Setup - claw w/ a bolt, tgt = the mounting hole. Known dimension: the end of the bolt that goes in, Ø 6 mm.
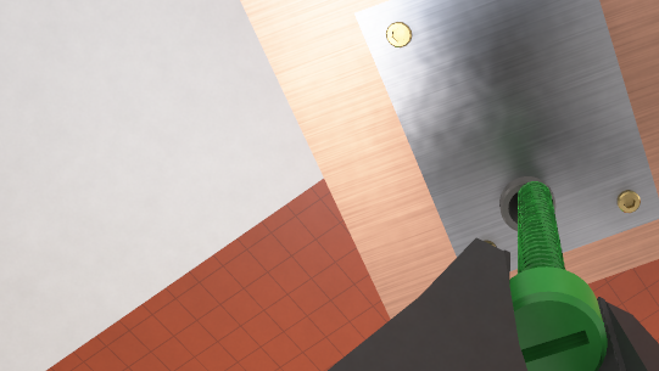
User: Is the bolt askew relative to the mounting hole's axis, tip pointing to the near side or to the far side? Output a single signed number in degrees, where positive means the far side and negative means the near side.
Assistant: 1

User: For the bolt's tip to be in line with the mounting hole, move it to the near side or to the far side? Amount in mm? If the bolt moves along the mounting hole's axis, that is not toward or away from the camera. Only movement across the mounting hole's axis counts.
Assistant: far side, 1.8 mm

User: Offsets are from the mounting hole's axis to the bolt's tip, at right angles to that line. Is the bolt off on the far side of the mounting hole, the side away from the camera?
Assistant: No
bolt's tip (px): (534, 196)
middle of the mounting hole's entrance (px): (528, 207)
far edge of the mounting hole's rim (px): (533, 225)
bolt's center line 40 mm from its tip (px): (545, 318)

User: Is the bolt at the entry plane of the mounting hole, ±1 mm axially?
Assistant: yes
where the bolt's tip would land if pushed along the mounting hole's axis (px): (534, 196)
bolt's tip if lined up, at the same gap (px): (528, 208)
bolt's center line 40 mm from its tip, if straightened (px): (571, 318)
